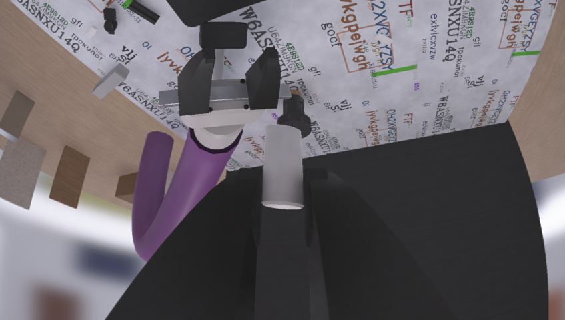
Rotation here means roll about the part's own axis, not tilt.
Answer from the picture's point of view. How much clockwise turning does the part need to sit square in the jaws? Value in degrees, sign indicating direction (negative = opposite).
-13
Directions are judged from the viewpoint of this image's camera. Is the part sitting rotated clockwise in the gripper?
Yes
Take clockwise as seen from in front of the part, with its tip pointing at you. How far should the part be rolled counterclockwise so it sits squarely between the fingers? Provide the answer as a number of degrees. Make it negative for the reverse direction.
-13
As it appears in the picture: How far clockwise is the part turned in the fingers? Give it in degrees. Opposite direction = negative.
13
